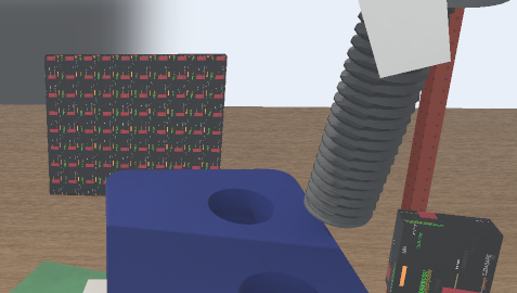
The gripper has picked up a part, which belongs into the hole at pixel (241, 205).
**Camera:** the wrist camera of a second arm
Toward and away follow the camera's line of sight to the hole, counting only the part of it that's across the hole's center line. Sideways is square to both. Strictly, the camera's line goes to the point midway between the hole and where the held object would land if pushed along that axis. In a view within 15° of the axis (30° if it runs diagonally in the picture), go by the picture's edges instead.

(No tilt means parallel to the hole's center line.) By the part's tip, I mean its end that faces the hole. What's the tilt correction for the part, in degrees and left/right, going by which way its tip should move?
3° right

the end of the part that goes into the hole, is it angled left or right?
left

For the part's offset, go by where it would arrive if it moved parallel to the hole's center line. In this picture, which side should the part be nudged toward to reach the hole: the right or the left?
It should be nudged toward the left.

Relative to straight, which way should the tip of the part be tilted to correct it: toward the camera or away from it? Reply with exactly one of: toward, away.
toward

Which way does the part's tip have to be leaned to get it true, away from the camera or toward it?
Toward

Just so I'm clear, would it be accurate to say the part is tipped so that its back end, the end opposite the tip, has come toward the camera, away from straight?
Yes

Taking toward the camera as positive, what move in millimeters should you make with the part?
-1 mm

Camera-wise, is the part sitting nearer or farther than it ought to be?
nearer

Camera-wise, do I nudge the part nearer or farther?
farther
